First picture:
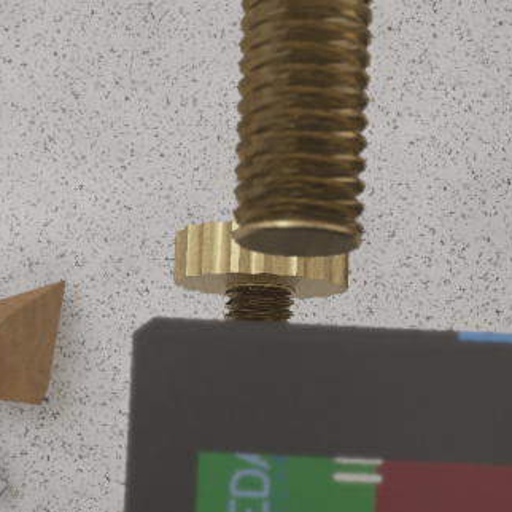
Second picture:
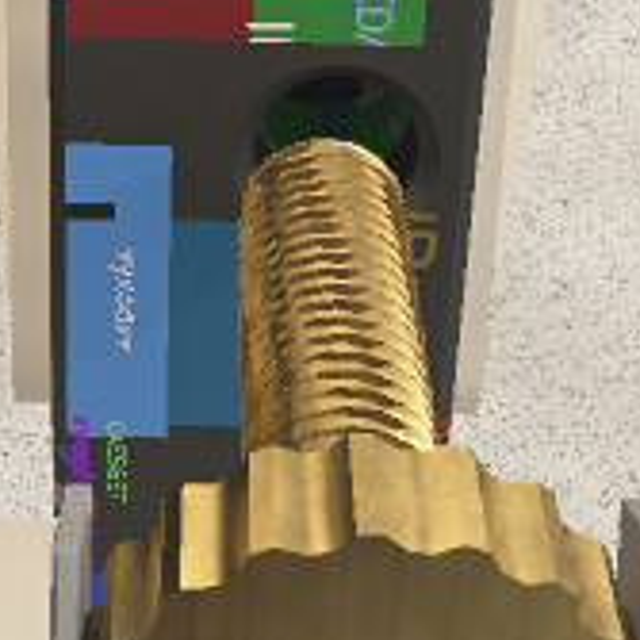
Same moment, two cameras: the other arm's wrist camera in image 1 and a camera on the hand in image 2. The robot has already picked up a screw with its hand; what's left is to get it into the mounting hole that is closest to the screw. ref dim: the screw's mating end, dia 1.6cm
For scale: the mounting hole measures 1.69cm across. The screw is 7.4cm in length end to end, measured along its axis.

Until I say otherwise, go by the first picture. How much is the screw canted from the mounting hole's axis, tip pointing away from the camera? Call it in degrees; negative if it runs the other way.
-1
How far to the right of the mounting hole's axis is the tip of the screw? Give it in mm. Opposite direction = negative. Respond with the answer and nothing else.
2
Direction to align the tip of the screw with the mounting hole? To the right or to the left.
Left
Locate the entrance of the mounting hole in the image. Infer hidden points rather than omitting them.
[276, 340]
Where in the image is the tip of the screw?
[297, 244]
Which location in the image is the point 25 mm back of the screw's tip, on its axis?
[305, 38]
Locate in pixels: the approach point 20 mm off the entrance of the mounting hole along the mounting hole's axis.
[283, 172]
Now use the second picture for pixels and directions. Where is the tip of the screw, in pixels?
[321, 206]
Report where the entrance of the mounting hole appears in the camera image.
[336, 159]
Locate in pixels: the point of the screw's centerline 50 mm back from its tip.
[346, 533]
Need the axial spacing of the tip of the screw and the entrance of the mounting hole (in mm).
11 mm
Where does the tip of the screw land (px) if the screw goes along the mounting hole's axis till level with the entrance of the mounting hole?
[317, 153]
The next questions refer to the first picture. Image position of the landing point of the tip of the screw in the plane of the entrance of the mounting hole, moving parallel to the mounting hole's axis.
[293, 340]
